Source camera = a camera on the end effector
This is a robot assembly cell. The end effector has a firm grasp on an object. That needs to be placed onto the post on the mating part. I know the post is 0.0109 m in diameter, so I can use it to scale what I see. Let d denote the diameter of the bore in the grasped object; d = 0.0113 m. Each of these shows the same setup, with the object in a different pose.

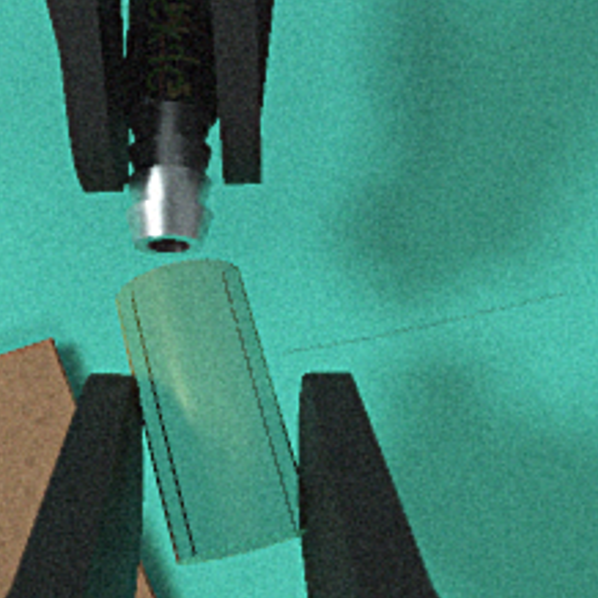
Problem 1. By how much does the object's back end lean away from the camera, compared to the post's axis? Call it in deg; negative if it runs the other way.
-7.1

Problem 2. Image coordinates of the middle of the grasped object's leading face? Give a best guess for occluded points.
(177, 287)

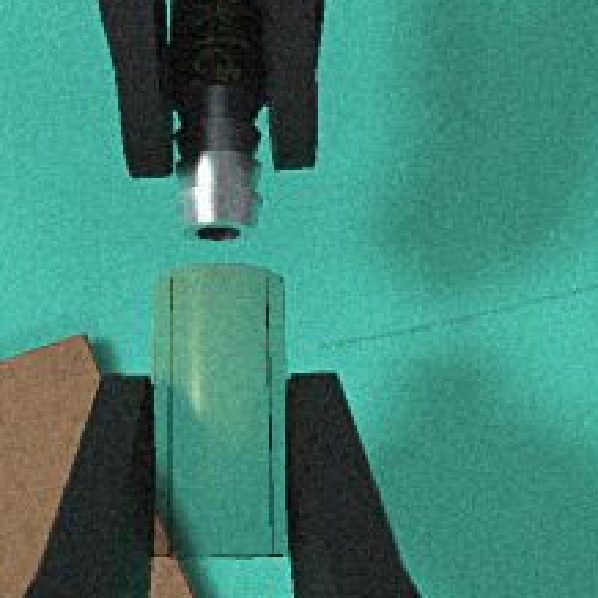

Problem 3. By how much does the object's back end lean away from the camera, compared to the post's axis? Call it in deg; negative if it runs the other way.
0.0

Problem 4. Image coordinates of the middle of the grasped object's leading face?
(218, 281)

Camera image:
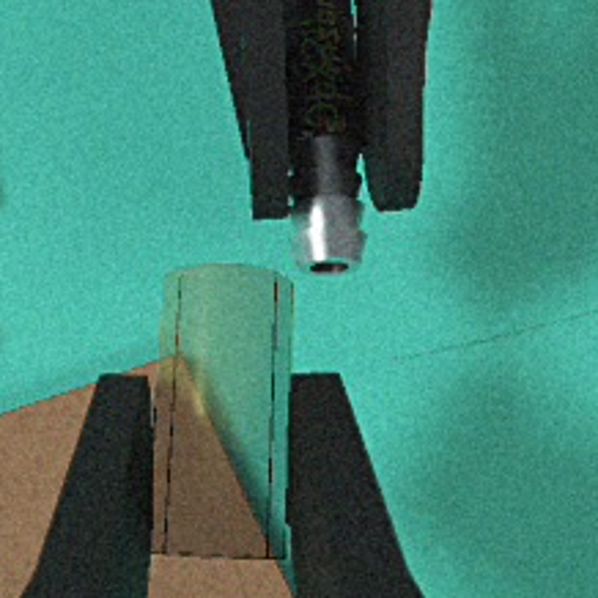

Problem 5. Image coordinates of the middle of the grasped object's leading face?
(228, 281)
